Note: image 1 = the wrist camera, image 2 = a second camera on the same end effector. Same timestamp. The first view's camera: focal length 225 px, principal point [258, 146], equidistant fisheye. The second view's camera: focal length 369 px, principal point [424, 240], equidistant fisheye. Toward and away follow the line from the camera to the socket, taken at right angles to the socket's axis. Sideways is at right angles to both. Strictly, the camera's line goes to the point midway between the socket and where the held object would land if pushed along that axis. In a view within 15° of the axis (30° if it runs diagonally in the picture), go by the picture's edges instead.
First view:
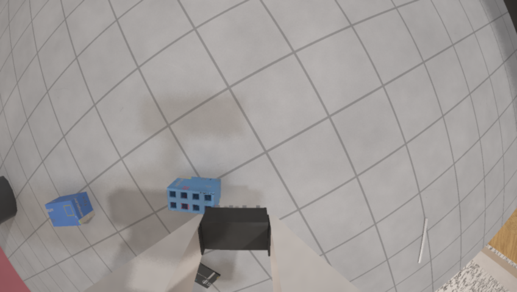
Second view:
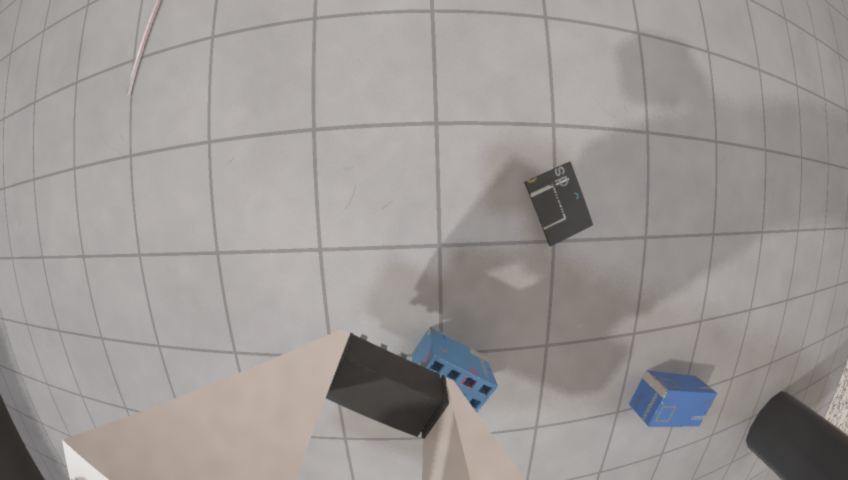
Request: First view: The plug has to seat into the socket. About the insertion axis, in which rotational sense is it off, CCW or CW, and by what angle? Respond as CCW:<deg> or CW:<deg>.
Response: CCW:3.6

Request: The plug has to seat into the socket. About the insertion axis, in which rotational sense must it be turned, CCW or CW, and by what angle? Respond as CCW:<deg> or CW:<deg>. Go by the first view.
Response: CW:3.6

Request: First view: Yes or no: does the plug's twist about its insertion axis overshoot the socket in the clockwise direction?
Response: No

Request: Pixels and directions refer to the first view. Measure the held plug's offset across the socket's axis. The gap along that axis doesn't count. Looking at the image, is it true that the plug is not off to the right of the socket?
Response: No

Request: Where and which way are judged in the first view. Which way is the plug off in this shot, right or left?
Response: It's off to the right.

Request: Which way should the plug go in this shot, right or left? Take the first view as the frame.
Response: It should go left.
